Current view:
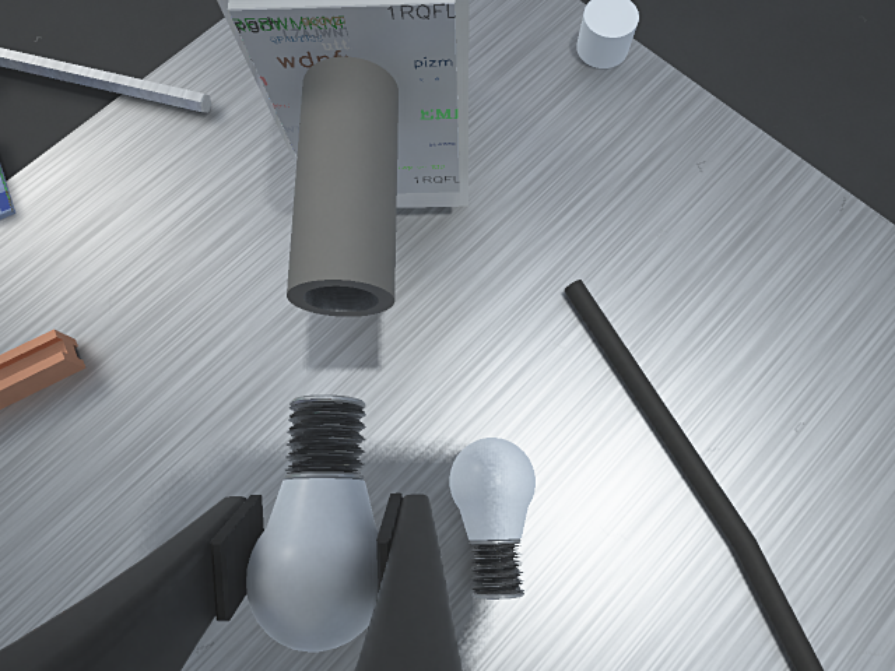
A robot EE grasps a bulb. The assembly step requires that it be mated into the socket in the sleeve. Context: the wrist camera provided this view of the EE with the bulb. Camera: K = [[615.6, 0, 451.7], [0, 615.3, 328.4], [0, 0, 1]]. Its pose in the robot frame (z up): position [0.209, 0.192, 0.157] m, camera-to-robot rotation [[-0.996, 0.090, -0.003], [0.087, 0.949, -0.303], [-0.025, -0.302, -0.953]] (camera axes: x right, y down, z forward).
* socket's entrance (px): [341, 299]
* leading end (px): [328, 401]
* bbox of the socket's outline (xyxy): [303, 286, 378, 311]
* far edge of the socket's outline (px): [340, 311]
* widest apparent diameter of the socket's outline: 75 px
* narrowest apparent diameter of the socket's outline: 25 px
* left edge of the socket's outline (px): [303, 297]
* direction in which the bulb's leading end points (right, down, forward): [-0.01, -0.95, 0.30]
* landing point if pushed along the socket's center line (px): [334, 279]
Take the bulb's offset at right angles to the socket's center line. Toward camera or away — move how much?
9.8 mm away from the camera.
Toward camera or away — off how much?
9.8 mm toward the camera.
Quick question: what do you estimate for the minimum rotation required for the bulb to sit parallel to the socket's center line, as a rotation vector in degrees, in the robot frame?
[0, 0, 0]
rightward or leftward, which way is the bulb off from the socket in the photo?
leftward
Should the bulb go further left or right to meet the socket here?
right
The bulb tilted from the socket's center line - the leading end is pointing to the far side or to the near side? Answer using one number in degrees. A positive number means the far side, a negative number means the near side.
0
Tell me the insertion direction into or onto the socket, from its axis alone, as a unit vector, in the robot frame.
[-0.08, -1.00, 0.00]
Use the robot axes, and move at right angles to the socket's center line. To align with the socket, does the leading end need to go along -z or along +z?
-z
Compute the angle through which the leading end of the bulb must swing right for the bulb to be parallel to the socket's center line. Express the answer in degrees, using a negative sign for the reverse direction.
0
